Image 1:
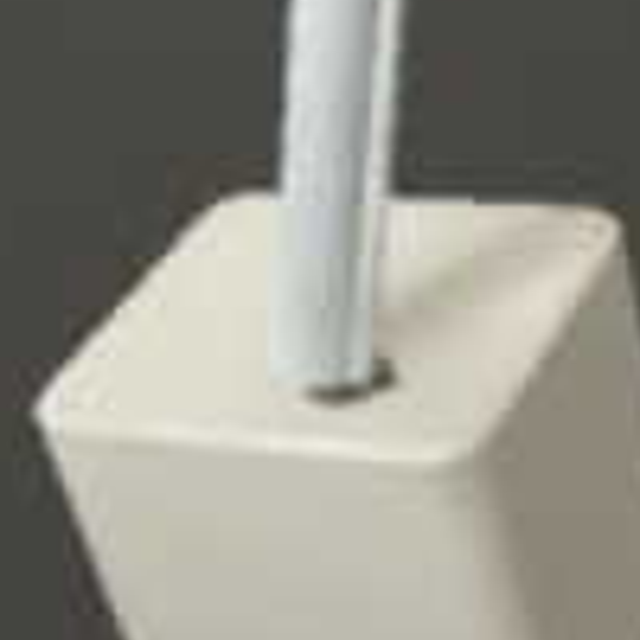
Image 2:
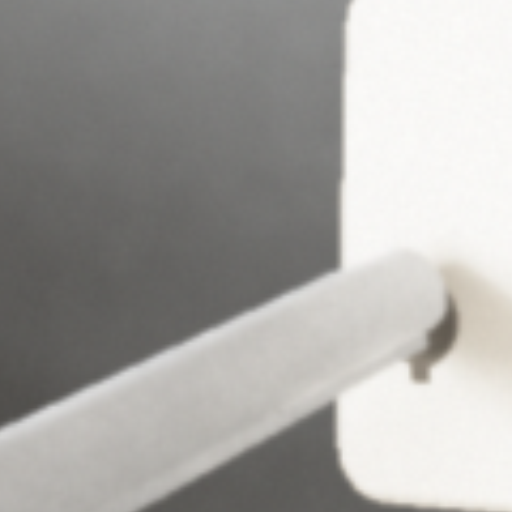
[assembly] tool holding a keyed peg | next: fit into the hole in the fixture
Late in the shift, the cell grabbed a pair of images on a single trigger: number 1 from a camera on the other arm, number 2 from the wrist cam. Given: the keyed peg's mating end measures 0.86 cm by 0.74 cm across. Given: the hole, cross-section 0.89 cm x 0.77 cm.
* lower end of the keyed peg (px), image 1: (315, 361)
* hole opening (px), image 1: (349, 378)
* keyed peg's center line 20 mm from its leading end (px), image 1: (330, 158)
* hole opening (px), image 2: (420, 322)
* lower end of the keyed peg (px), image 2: (406, 289)
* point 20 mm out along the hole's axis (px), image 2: (234, 326)
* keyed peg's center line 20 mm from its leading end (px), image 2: (245, 372)
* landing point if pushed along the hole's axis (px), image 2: (420, 289)
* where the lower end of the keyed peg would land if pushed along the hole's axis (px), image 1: (321, 377)
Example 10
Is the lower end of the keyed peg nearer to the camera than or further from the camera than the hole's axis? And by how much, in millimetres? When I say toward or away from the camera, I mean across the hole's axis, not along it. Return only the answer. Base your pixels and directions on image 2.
0 mm
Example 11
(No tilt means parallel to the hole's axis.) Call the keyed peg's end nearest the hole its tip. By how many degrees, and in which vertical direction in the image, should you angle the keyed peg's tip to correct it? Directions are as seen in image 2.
17° down
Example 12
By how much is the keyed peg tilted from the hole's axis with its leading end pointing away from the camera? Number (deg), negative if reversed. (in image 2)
5
